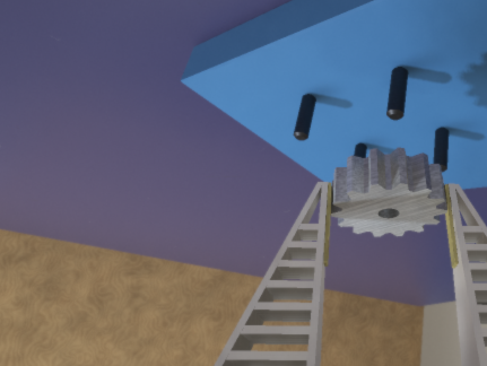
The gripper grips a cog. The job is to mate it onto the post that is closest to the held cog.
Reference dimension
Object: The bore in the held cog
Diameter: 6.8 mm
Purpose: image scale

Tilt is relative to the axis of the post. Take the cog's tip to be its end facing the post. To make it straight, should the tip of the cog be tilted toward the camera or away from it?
The tip should be tilted 8° toward the camera.
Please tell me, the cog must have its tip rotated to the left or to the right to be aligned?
To the right.
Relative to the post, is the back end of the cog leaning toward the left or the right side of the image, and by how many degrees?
Toward the right side, 8 degrees
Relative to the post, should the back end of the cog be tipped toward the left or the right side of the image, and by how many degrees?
Toward the left side, 8 degrees
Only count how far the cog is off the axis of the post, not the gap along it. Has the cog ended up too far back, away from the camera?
No
